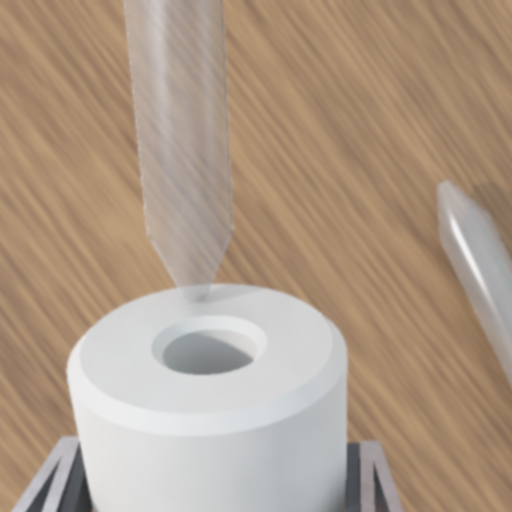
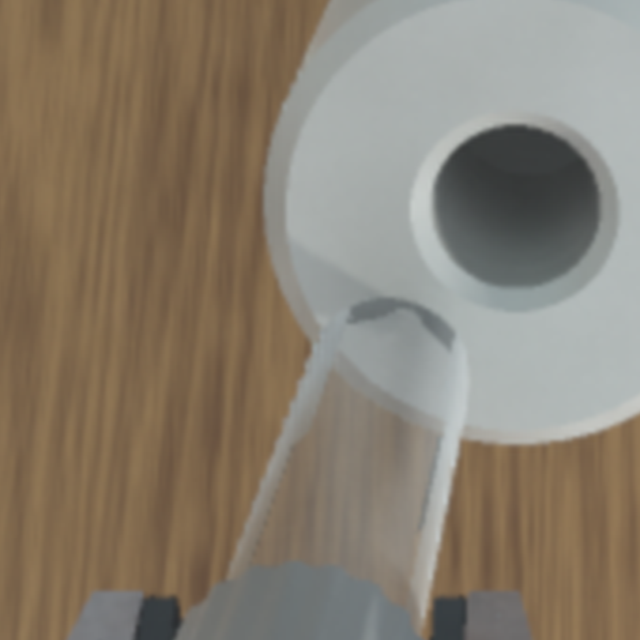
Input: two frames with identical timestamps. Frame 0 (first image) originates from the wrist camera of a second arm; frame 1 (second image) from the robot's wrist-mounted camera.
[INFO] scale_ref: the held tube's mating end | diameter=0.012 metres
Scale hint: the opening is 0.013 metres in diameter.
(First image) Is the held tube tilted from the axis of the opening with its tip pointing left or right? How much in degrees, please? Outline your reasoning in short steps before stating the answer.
Tip at [195, 298]
30 mm back along its center line: [180, 90]
If it were straight, that would be at [174, 90]
The difference has a component of 5.9 px right
At about 7.85 px/mm, that's 5.9 / 7.85 = 0.8 mm
Its tail end leans asin(0.8 / 30) = 2° that way, so its tip points left
Final answer: 2° left

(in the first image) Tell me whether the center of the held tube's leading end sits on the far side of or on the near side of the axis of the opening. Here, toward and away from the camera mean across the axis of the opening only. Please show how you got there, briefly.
The first image: tip at [195, 298], opening at [209, 343]
The second image: tip at [403, 327], opening at [515, 213]
Let g be the gap along the axis, d the offset away from the first image's camera, and s the offset to the right in the first image
s ≈ -1.4 mm
In the first image it looks 6.8 mm out along the axis: 0.86 g + 0.51 d = 6.8
In the second image it looks -7.5 mm across the axis (right is positive): -0.69 d - 0.72 s = -7.5
Solving: g = 0.6 mm, d = 12.3 mm
Final answer: Far side

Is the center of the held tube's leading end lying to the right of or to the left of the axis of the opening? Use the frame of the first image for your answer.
Left
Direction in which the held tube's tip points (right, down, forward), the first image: [0.00, 0.82, 0.58]
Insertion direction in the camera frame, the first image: [0.02, 0.81, 0.58]
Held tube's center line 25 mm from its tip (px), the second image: [368, 448]
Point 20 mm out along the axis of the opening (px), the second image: [504, 302]
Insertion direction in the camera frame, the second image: [0.05, -0.43, 0.90]
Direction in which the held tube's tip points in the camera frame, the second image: [0.06, -0.41, 0.91]
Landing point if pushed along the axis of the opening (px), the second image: [403, 324]
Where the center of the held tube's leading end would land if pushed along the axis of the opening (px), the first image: [195, 302]
